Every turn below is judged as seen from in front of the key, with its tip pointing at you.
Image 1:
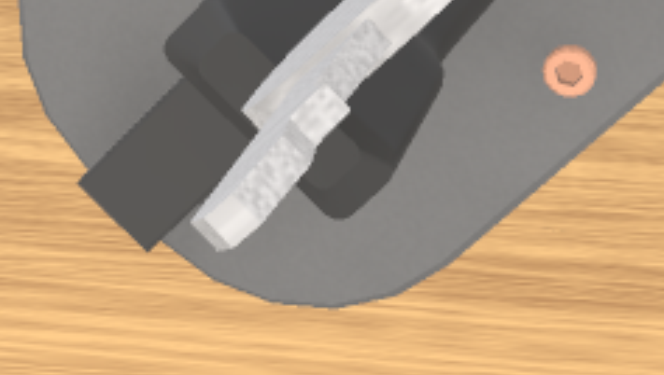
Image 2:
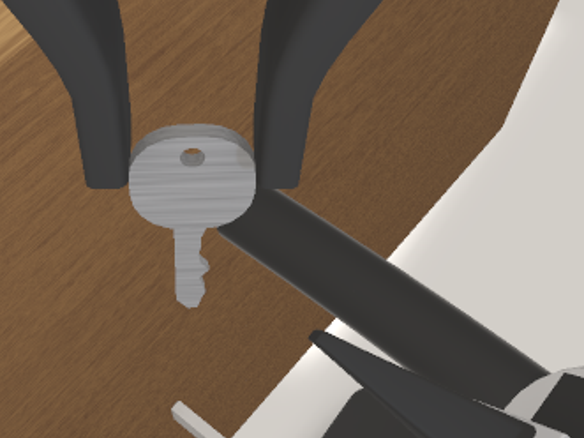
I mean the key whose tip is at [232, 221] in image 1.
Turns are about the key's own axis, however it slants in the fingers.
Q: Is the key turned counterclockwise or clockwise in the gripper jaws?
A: clockwise

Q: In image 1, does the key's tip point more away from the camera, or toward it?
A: toward
